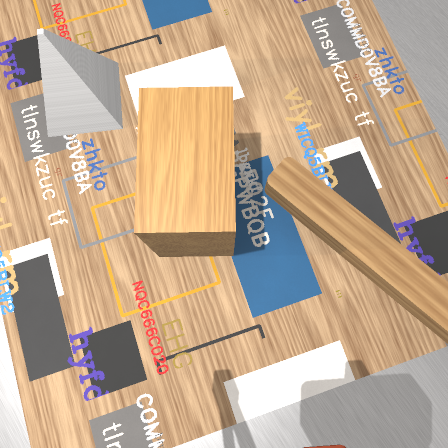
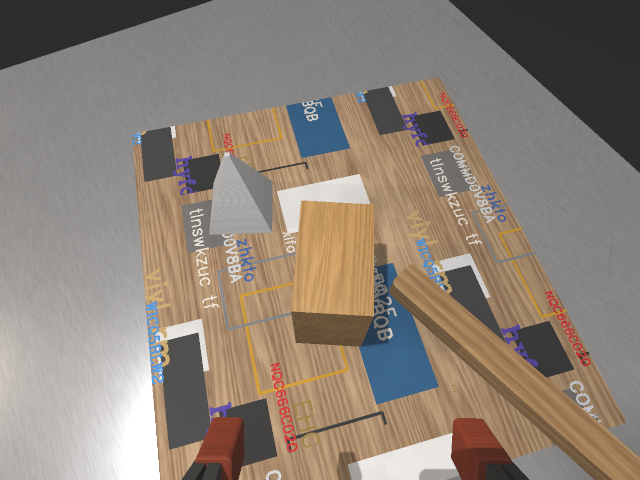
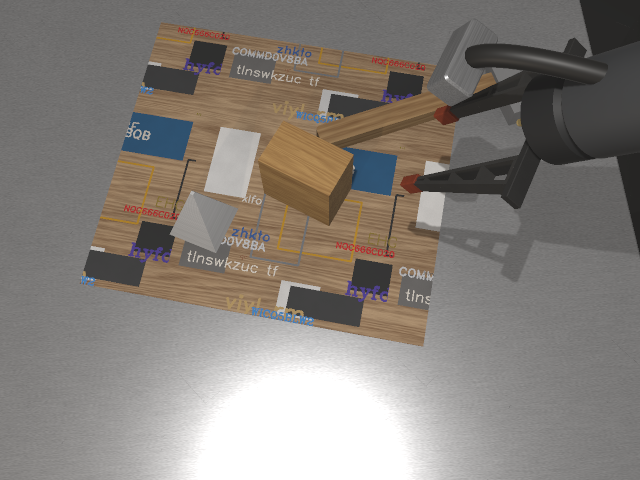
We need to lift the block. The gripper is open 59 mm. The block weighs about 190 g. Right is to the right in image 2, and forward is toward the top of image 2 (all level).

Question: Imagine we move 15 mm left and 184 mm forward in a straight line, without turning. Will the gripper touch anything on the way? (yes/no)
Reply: no
